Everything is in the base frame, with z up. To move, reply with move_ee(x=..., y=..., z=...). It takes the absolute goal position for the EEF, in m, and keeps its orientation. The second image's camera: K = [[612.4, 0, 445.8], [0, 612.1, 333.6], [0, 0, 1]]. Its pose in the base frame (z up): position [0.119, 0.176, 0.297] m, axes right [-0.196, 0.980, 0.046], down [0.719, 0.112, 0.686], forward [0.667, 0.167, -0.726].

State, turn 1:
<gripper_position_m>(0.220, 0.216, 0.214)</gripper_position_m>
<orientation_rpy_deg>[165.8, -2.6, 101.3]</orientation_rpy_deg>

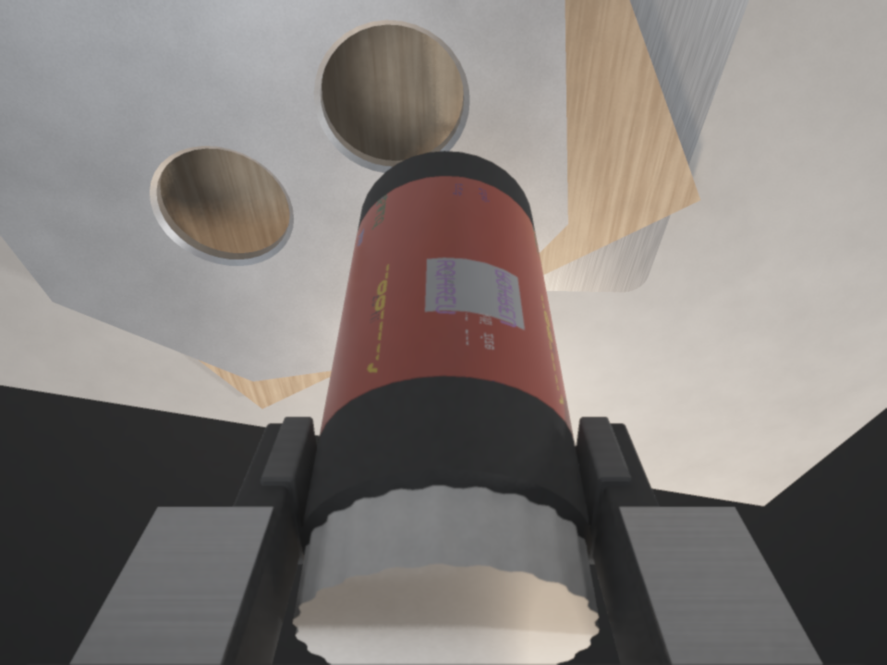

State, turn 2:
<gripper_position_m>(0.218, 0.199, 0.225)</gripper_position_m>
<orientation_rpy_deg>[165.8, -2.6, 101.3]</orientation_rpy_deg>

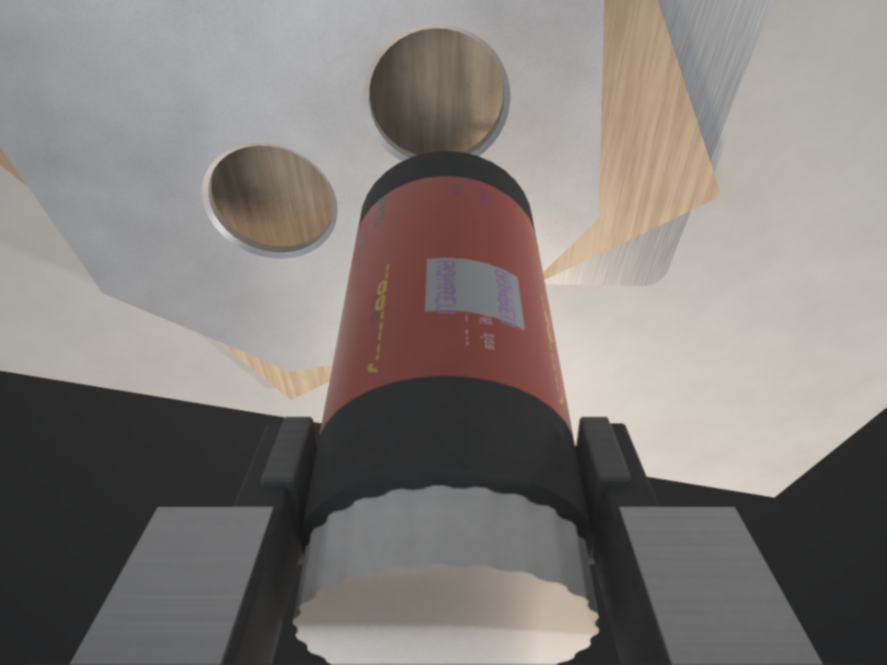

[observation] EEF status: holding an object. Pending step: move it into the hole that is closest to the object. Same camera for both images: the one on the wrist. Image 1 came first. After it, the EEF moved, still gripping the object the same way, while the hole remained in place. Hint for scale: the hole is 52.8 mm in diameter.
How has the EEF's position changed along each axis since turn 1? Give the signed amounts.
(-0.002, -0.017, 0.011)
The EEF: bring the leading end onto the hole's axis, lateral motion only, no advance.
move_ee(x=0.213, y=0.198, z=0.225)
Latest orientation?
[165.8, -2.6, 101.3]
